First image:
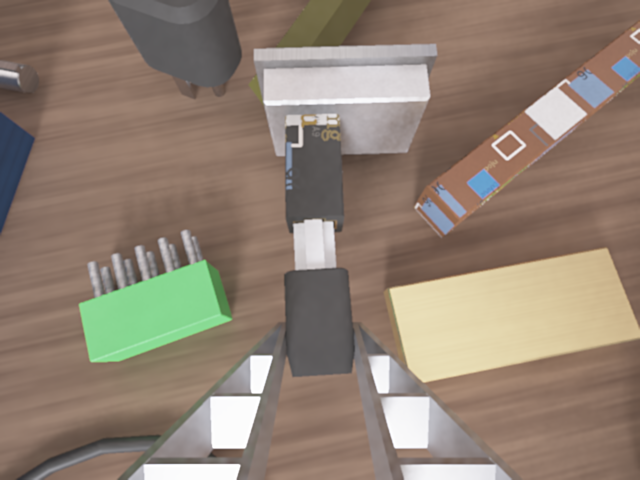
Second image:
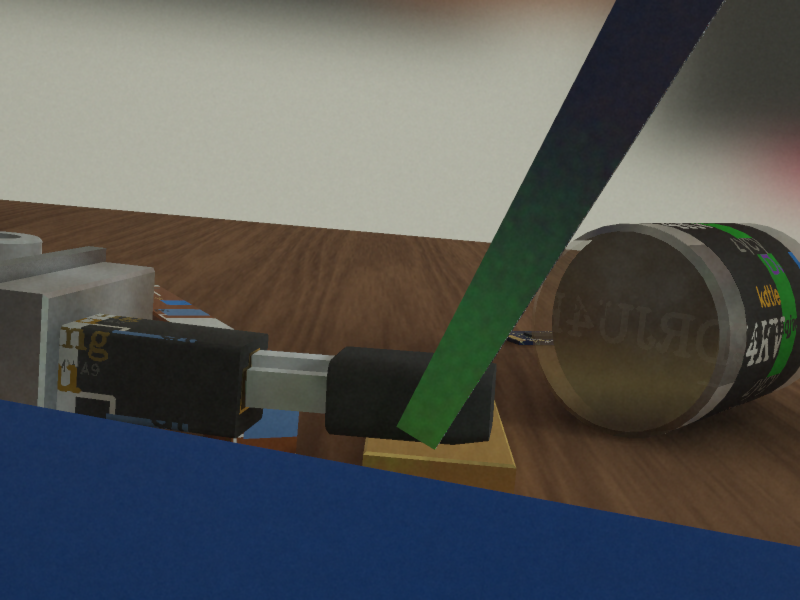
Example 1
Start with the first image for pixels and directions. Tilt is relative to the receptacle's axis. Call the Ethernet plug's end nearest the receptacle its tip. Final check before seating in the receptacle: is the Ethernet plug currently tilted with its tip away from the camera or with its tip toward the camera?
It is tilted with its tip 2° away from the camera.
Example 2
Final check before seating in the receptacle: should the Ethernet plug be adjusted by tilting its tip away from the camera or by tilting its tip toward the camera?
It should be adjusted by tilting its tip 2° toward the camera.
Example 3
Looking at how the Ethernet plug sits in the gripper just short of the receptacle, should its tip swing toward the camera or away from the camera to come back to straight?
Its tip should swing 2° toward the camera.
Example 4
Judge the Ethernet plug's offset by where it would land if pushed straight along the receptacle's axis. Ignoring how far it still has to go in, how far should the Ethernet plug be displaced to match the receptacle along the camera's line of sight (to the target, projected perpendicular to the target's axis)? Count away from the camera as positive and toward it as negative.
+1 mm
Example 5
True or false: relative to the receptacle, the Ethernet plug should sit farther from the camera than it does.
True
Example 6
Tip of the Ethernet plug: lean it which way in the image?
Right
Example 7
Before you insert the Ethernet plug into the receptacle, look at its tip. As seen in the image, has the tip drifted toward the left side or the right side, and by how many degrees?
The left side, 2 degrees
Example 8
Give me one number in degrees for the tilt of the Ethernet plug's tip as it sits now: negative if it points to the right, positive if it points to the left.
+2°
